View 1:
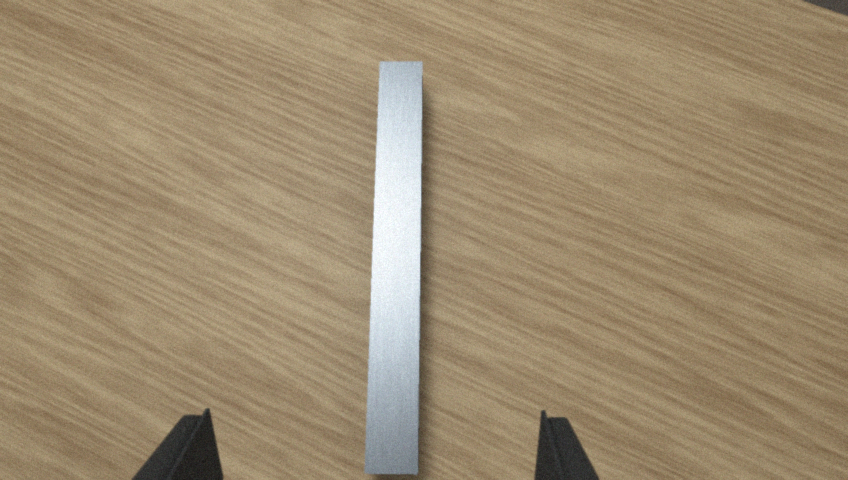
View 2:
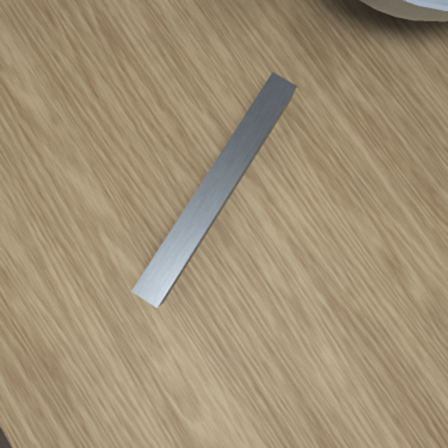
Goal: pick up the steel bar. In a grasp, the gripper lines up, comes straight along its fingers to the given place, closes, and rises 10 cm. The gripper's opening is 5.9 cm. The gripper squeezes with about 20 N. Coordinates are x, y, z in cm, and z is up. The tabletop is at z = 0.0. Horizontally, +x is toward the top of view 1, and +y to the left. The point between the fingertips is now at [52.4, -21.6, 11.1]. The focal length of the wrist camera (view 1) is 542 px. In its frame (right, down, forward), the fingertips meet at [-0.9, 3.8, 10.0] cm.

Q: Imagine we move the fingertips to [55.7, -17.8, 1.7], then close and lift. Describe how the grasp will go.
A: A finger hits the steel bar on the way in.

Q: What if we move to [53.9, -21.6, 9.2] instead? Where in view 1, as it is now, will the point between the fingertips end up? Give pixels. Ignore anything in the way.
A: [386, 368]

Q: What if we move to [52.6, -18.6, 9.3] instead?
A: [249, 426]

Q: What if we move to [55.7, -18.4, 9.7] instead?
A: [247, 282]

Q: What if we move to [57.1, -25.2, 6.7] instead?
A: [523, 256]

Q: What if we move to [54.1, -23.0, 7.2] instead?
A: [446, 363]

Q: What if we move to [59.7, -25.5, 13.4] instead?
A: [594, 22]
